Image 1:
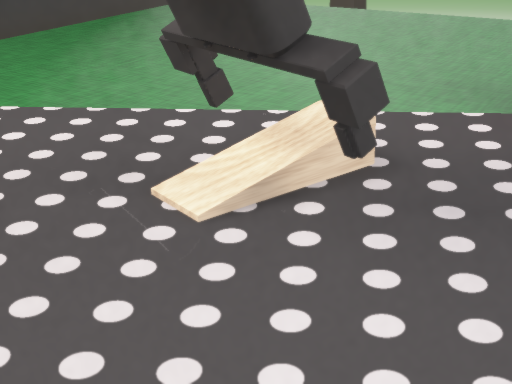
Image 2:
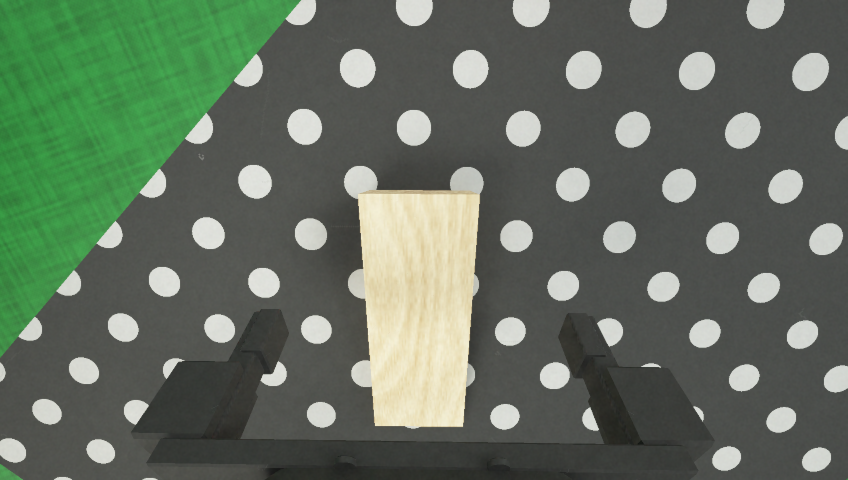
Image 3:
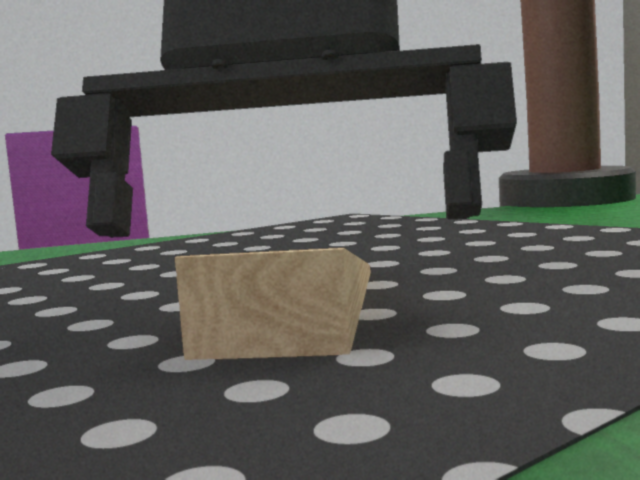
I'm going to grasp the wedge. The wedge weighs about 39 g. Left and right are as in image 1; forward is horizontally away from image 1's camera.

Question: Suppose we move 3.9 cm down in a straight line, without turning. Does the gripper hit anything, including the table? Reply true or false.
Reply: true
